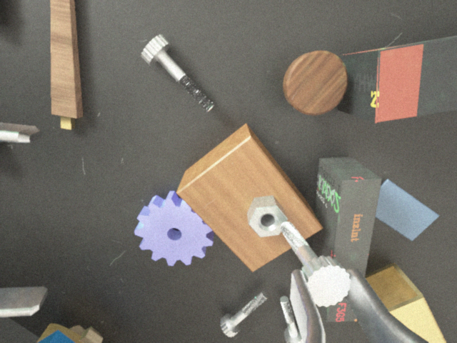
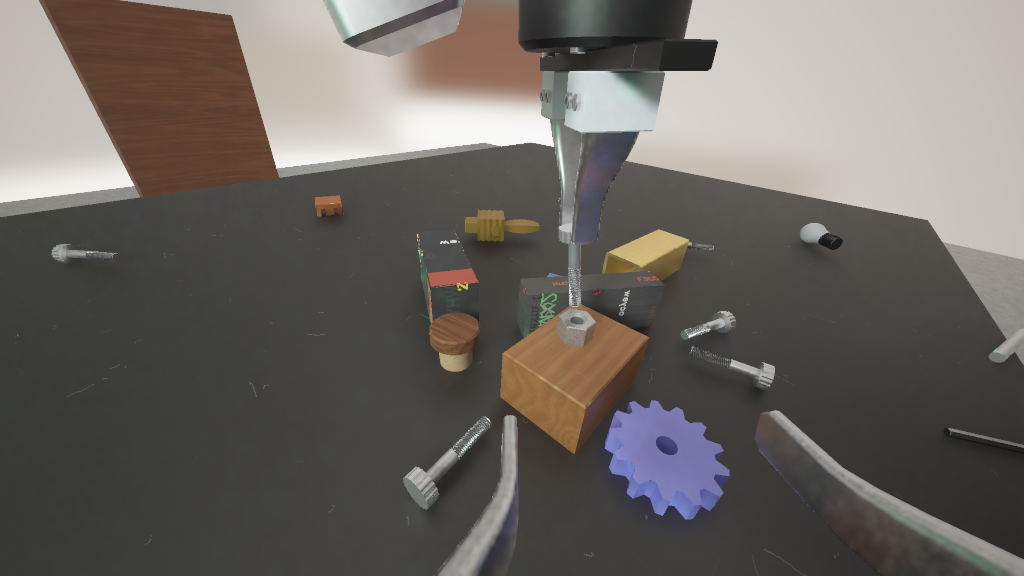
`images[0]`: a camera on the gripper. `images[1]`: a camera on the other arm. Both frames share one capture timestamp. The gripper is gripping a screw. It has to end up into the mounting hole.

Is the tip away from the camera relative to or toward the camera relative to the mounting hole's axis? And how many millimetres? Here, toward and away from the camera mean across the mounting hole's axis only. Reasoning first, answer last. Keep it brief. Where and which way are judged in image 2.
Image 2: tip at [574, 304], mounting hole at [577, 318]
Image 1: tip at [286, 227], mounting hole at [268, 222]
Let g be the gap along the axis, d the offset away from image 2's camera, and s the offset to the right in image 2
s ≈ -2.6 mm
In image 2 it looks 6.8 mm out along the axis: 0.81 g + 0.58 d + 0.01 s = 6.8
In image 1 it looks 7.3 mm across the axis (right is positive): 0.76 d - 0.64 s = 7.3
Solving: g = 3.1 mm, d = 7.4 mm
Answer: Away, 7.4 mm
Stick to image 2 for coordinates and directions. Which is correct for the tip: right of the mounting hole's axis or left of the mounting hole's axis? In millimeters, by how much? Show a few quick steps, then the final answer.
Tip at [574, 304], mounting hole at [577, 318]
Gap along the axis ≈ 3.1 mm
Pushed straight in, it lands at [573, 309]
Its miss has a component of 5.3 px left
Scale that way ≈ 2.03 px/mm
Offset = 5.3 / 2.03 = 2.6 mm
Answer: Left, 2.6 mm
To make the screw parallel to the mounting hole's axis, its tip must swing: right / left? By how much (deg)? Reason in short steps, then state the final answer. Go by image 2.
Tip at [574, 304]
30 mm back along its center line: [574, 248]
If it were straight, that would be at [584, 250]
The difference has a component of 10.1 px left
At about 2.19 px/mm, that's 10.1 / 2.19 = 4.6 mm
Its rear end leans asin(4.6 / 30) = 9° that way, so its tip points right
Answer: Left, 9°
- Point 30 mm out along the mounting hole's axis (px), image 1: [280, 268]
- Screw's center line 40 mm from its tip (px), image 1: [327, 285]
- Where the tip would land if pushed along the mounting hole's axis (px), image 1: [285, 223]
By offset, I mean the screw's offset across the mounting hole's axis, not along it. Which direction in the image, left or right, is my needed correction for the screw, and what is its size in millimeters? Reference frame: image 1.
Left, 7.2 mm
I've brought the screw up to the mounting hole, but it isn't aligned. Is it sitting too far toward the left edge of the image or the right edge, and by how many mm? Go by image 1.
The right edge, 7.2 mm
